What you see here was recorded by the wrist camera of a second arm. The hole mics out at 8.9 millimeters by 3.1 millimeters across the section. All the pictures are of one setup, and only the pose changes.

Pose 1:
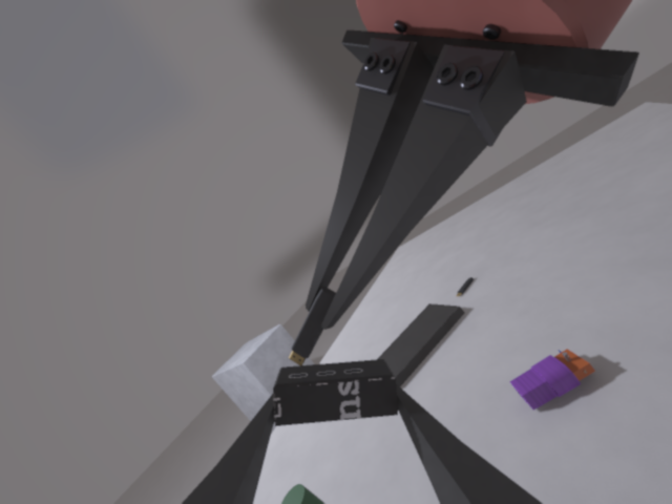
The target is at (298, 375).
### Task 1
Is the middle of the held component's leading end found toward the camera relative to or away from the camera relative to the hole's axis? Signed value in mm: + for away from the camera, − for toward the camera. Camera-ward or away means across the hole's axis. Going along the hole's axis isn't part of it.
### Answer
1
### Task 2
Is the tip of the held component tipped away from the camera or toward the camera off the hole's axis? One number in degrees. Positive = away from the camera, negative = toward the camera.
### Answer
25
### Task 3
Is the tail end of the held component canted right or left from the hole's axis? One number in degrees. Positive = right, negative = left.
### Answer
24
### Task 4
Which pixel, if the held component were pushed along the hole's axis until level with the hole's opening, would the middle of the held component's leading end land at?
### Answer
(296, 375)

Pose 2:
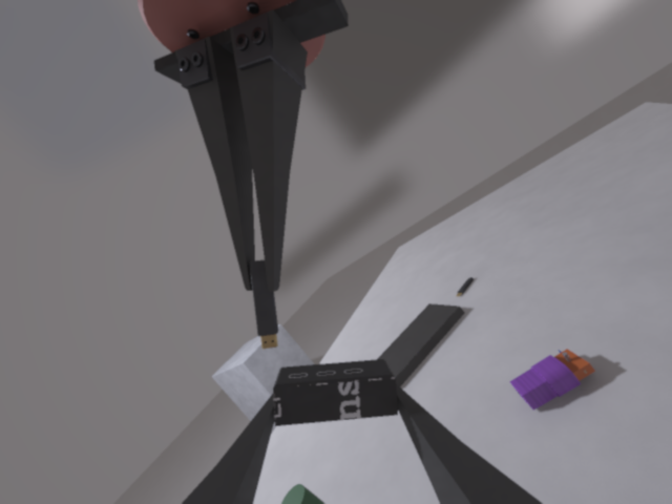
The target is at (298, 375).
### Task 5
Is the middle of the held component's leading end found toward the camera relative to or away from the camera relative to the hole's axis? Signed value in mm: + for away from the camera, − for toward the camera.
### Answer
0
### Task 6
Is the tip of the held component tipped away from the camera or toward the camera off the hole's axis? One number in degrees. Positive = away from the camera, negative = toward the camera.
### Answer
-2
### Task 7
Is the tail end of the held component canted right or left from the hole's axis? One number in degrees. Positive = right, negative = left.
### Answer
-3
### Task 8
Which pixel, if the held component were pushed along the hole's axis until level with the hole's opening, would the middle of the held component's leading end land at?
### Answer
(272, 379)

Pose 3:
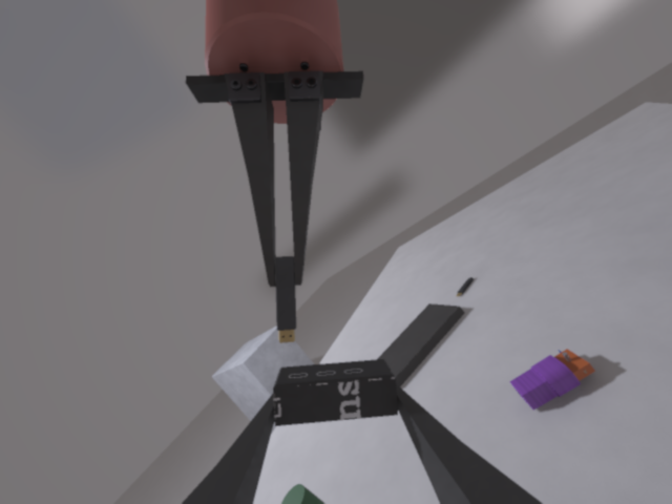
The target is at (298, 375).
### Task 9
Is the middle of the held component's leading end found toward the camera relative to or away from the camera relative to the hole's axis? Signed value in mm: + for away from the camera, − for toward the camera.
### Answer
1
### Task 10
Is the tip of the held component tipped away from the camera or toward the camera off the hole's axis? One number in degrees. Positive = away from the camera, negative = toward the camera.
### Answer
-1
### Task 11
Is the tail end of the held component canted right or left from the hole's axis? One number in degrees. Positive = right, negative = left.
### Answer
2
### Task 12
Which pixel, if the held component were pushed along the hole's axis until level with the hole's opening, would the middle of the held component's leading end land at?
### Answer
(289, 375)

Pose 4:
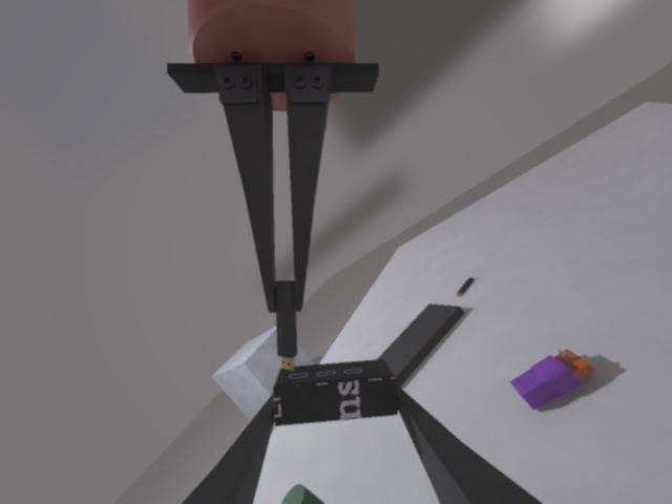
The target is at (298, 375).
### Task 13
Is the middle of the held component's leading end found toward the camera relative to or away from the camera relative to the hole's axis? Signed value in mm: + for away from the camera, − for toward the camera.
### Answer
-2
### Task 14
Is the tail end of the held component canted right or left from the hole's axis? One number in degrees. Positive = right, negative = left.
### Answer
1
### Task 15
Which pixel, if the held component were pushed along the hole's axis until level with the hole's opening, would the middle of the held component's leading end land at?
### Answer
(288, 379)

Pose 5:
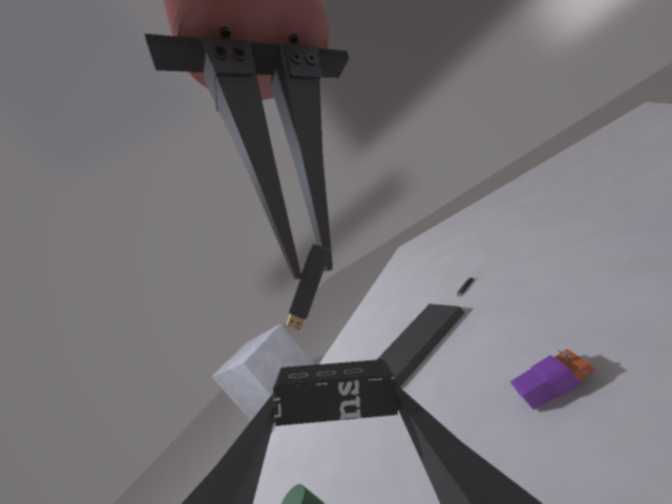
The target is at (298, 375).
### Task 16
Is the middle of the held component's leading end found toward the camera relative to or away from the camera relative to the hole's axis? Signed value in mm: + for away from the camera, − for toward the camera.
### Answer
1
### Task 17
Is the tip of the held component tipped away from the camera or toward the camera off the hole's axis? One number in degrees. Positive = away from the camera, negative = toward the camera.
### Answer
9
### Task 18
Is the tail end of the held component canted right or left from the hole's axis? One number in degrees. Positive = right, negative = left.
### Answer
21
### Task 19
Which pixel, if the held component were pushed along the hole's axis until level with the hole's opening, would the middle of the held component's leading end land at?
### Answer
(296, 374)

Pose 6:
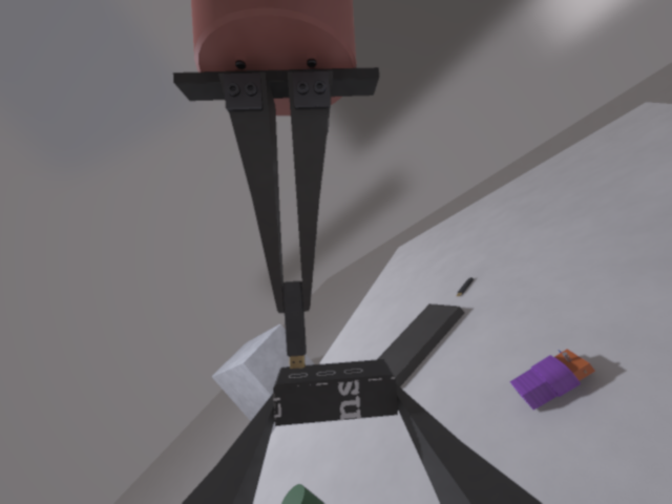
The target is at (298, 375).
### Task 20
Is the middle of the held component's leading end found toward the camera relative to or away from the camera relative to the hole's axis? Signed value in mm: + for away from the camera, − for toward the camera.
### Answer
0
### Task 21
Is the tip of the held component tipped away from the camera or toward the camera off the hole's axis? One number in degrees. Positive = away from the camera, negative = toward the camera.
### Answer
0
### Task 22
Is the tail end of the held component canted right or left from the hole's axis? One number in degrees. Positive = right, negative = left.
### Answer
0
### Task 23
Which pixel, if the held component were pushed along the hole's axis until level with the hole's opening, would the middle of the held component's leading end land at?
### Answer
(298, 375)

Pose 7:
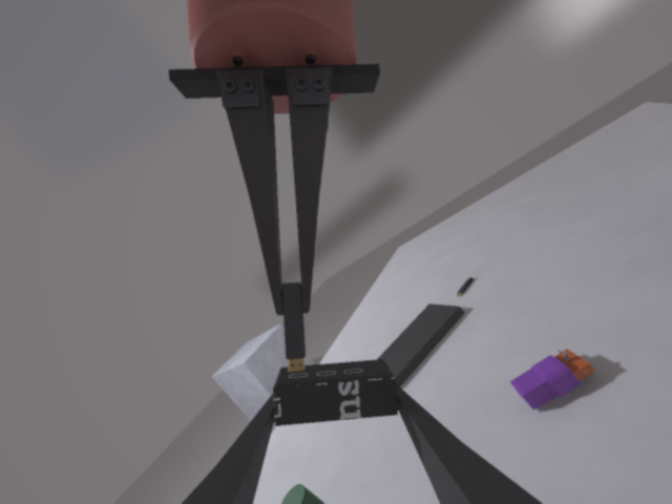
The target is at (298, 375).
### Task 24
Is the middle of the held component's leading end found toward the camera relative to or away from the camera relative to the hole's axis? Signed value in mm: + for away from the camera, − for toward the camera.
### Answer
-3
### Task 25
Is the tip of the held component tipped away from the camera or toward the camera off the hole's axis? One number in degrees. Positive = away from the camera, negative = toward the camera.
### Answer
0
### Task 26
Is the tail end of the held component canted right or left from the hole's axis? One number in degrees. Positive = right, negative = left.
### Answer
0
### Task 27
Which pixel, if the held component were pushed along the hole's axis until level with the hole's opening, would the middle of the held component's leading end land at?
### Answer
(297, 378)

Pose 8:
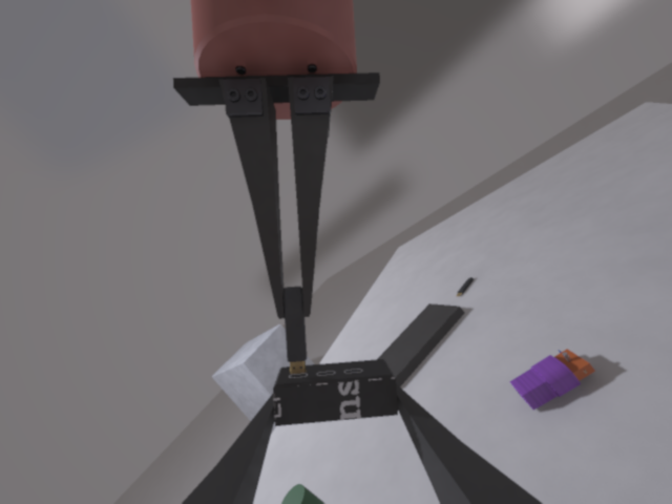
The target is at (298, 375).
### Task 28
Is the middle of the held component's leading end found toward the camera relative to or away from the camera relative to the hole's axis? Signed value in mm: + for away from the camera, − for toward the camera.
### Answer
0
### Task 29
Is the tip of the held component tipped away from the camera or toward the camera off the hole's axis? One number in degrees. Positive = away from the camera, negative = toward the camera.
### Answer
0
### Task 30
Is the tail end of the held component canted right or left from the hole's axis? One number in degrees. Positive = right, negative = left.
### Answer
0
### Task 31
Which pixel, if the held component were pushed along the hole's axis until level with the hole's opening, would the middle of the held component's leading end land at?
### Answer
(298, 375)
